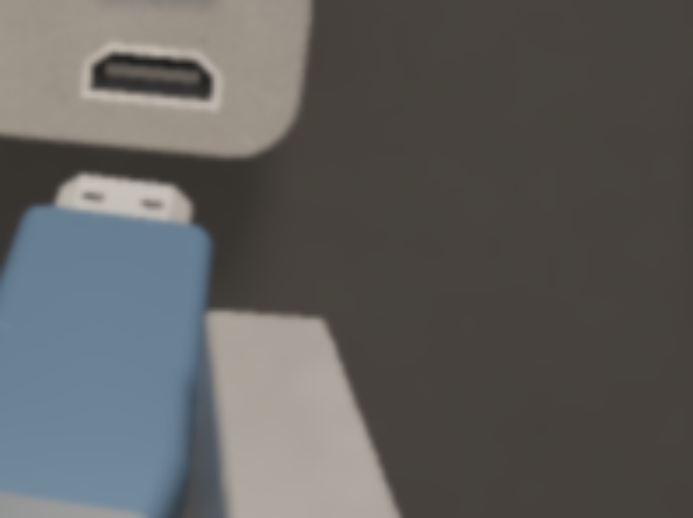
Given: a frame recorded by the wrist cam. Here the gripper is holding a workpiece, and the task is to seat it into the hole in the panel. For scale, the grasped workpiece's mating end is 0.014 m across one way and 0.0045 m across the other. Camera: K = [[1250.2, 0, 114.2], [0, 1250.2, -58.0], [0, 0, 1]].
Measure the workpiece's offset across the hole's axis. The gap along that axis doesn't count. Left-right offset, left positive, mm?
1.3 mm

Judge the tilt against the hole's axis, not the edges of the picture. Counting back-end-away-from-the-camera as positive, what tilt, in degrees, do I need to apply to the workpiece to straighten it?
-4.6 degrees

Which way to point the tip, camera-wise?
Away from the camera.

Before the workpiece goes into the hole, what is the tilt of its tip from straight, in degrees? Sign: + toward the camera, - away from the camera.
+4.6°

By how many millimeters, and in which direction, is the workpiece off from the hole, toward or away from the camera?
7.1 mm away from the camera

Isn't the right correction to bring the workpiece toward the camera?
Yes

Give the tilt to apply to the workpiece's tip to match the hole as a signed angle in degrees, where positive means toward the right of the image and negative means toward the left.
-3.1°

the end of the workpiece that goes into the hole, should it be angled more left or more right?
left
